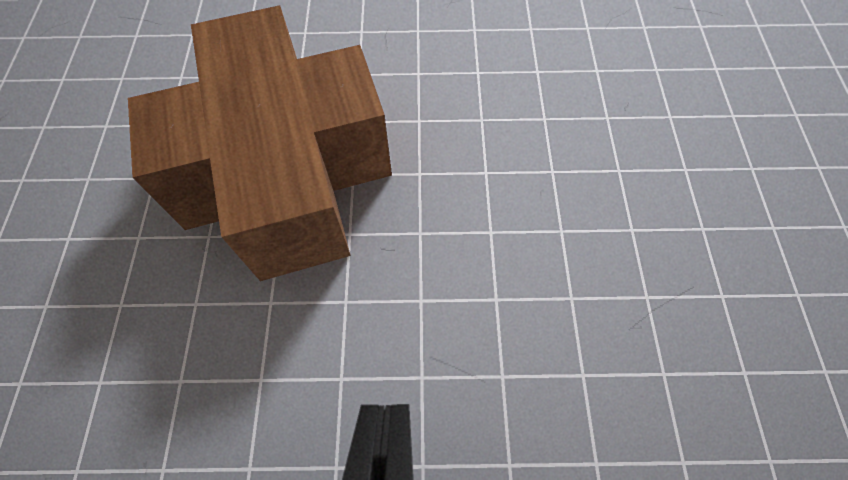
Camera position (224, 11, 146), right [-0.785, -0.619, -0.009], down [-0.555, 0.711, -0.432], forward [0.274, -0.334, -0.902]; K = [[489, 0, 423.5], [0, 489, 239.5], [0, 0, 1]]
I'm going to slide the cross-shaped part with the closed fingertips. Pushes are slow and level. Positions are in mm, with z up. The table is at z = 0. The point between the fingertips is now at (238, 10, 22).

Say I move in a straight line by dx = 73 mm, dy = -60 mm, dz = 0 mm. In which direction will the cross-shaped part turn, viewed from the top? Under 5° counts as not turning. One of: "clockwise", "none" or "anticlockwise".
anticlockwise
